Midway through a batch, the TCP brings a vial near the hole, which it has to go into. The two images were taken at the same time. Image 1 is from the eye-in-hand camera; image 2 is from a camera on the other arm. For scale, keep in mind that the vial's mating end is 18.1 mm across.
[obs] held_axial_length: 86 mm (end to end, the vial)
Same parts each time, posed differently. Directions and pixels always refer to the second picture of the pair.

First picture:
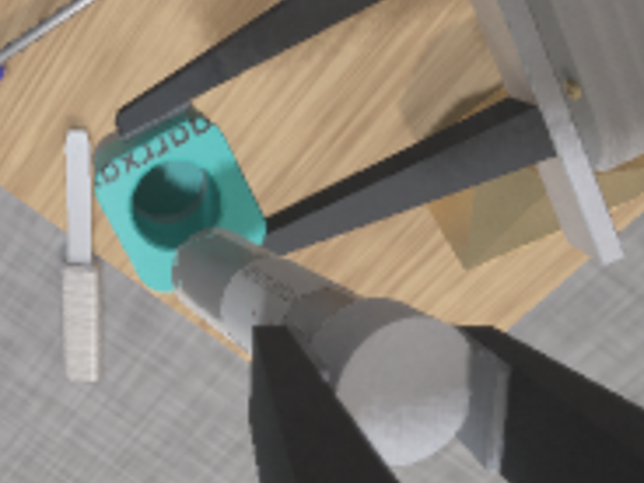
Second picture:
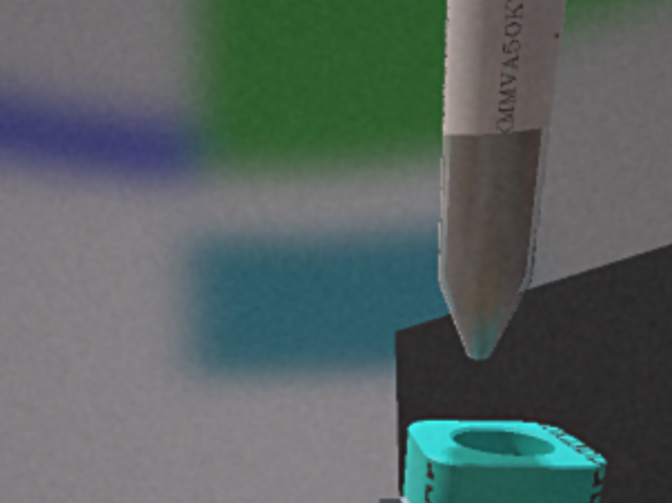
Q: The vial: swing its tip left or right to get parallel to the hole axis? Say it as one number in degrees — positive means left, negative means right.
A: +1
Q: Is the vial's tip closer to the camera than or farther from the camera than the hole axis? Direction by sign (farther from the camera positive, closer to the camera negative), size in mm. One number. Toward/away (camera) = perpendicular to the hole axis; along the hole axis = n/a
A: +0.9
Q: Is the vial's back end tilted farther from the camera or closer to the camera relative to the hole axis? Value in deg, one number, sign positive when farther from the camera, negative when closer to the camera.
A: -15
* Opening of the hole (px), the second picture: (503, 439)
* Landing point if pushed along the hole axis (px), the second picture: (469, 435)

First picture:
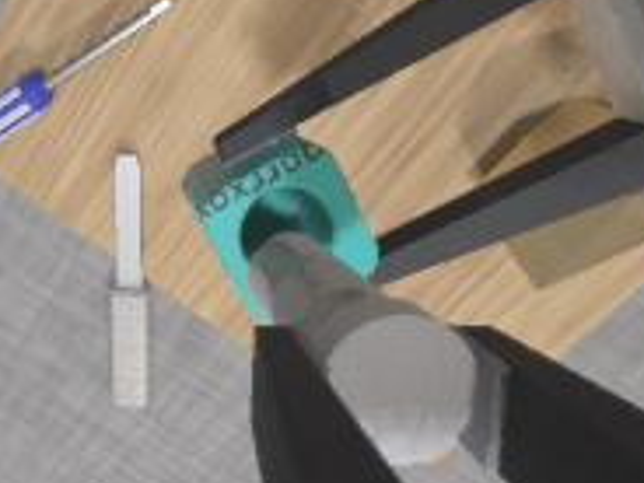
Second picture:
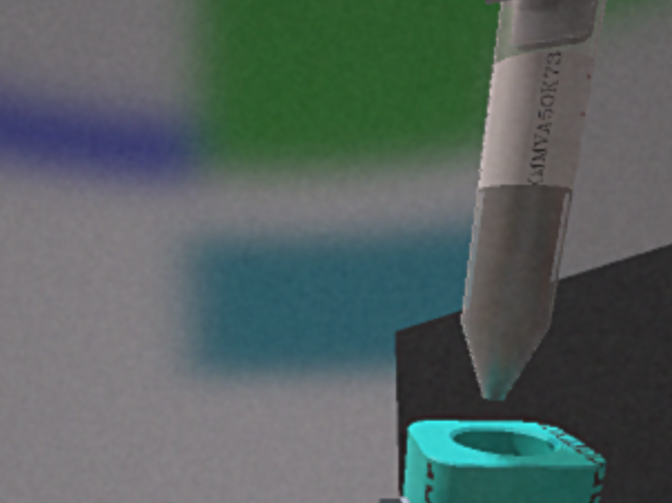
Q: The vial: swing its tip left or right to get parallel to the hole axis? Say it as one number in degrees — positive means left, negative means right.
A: -2
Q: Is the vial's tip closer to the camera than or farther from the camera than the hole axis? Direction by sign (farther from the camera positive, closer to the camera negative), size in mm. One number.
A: +4.8
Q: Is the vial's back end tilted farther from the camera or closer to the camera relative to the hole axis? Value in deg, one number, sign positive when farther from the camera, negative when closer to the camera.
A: 0
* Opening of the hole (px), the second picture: (503, 439)
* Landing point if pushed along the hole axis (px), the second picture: (489, 432)

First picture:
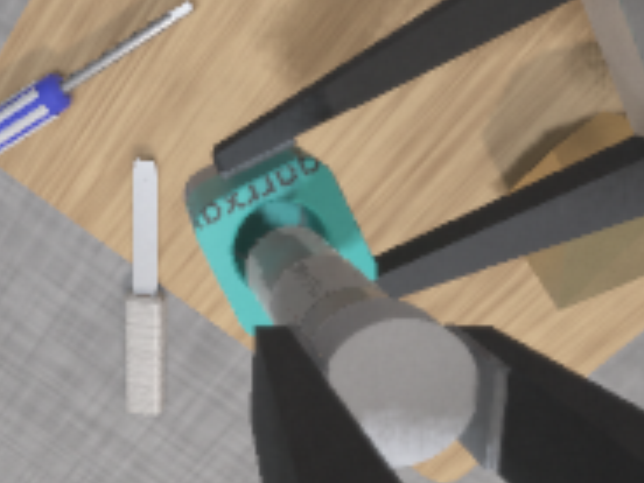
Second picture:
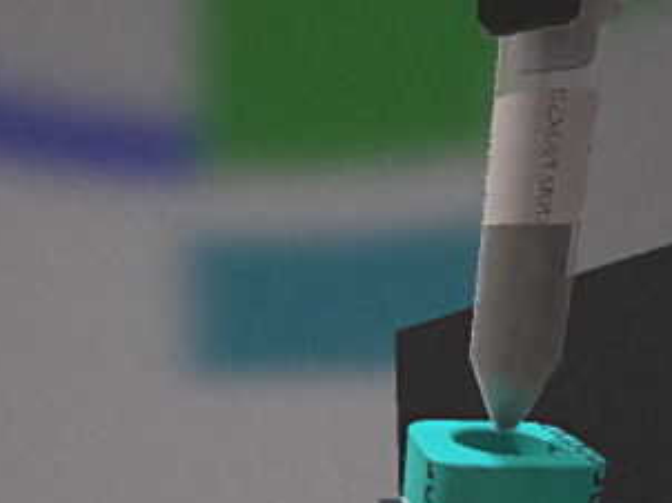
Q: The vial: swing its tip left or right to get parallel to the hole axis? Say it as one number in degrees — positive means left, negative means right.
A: 0
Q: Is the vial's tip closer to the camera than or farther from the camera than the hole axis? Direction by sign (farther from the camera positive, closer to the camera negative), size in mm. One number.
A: +1.9
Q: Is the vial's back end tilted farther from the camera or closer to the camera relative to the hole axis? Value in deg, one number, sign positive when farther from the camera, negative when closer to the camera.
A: -2
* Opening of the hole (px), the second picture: (503, 439)
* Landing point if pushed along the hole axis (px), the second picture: (504, 437)
